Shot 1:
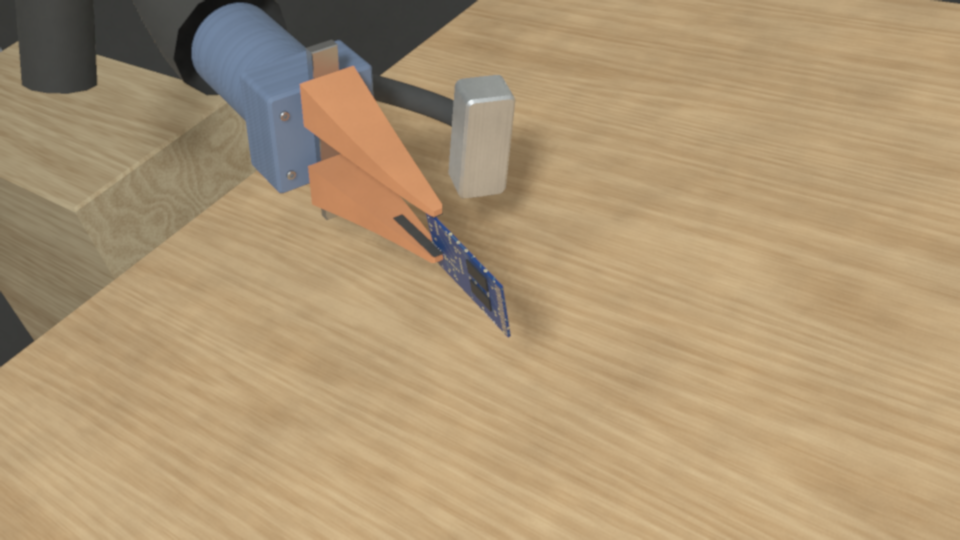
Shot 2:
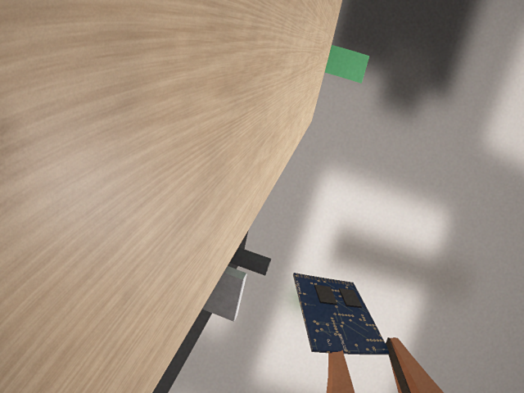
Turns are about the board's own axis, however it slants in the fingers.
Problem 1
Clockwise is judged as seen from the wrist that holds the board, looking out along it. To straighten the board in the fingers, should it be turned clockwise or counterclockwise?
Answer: Counterclockwise
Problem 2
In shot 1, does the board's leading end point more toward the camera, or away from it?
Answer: Toward
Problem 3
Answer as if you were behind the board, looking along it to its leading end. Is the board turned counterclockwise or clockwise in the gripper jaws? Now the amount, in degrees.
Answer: 12° clockwise
